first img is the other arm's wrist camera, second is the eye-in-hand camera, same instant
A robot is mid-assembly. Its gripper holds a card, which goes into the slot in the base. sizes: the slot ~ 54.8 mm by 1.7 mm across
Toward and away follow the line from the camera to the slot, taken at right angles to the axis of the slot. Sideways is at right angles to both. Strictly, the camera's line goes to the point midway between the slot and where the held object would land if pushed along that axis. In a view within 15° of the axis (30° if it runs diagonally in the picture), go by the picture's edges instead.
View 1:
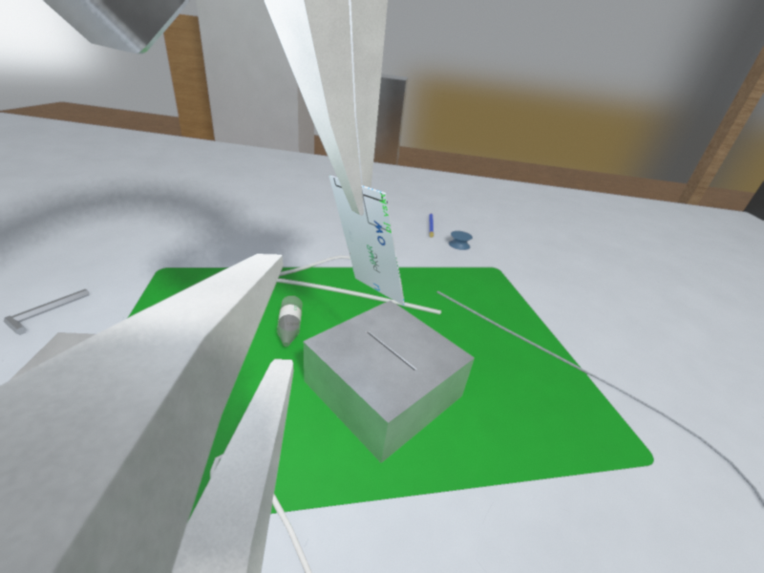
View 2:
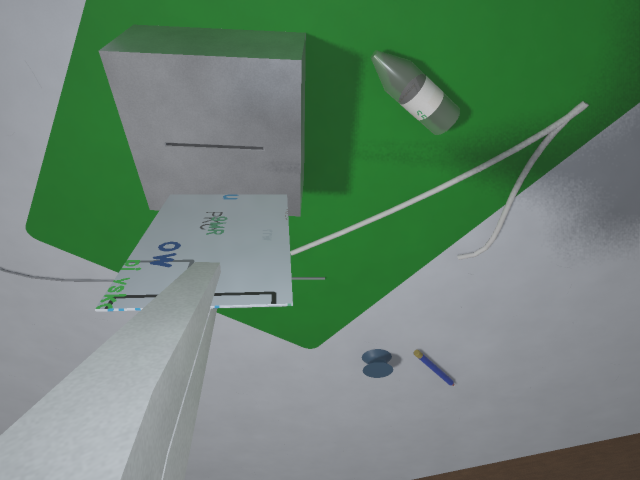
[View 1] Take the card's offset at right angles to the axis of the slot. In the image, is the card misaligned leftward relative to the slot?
Yes
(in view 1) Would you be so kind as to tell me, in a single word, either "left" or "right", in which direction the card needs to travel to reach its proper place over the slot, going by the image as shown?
right
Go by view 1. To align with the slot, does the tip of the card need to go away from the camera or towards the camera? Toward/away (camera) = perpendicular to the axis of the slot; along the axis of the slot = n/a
towards
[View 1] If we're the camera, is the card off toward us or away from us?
away from us
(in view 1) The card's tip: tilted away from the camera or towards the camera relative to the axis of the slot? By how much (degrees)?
7° away
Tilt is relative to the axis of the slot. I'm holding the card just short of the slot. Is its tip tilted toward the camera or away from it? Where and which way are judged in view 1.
Away from the camera.
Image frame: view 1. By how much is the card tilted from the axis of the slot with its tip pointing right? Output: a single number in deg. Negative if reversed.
+14
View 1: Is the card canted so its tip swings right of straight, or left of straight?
Right
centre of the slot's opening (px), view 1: (389, 349)
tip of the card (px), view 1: (378, 291)
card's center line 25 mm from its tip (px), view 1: (372, 264)
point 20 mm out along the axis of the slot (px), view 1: (392, 330)
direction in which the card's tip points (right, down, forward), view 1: [0.16, 0.77, 0.62]
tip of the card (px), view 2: (229, 195)
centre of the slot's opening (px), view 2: (214, 146)
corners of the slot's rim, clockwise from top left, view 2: (166, 143), (262, 147), (262, 150), (167, 146)
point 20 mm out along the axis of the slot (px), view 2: (206, 165)
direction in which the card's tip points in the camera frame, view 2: [-0.09, -0.47, 0.88]
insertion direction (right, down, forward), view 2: [0.02, -0.68, 0.74]
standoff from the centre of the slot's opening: 47.5 mm
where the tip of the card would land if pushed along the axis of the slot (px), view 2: (245, 144)
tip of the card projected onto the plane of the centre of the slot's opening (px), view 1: (373, 338)
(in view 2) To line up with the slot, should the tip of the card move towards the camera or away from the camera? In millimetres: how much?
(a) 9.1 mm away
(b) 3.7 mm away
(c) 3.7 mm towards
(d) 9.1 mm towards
a
